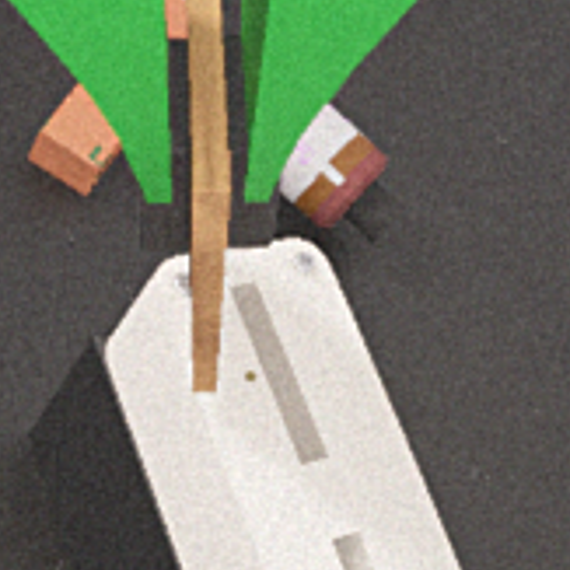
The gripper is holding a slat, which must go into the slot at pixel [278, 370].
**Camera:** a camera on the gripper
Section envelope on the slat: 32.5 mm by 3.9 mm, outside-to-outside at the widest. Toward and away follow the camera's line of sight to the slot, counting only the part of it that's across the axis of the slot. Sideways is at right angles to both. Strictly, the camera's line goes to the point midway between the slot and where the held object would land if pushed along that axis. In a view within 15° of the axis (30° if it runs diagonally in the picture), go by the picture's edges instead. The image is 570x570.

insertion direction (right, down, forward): [-0.34, 0.44, 0.83]
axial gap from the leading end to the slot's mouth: 6 mm
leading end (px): [201, 301]
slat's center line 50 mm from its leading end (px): [205, 143]
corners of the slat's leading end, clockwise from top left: [187, 215], [210, 214], [216, 393], [192, 394]
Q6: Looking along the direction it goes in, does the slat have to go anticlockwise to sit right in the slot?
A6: Yes
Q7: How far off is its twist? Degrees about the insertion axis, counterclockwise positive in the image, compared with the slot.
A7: -19
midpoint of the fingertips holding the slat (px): [204, 196]
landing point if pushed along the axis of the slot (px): [188, 318]
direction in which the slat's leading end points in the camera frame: [0.02, 0.37, 0.93]
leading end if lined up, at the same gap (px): [293, 355]
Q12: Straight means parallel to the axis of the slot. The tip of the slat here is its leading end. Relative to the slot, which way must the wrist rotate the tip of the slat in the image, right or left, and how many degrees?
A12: Left, 13 degrees
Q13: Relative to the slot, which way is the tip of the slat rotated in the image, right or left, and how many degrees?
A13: Right, 13 degrees
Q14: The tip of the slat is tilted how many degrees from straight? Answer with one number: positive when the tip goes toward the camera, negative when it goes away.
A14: -18°
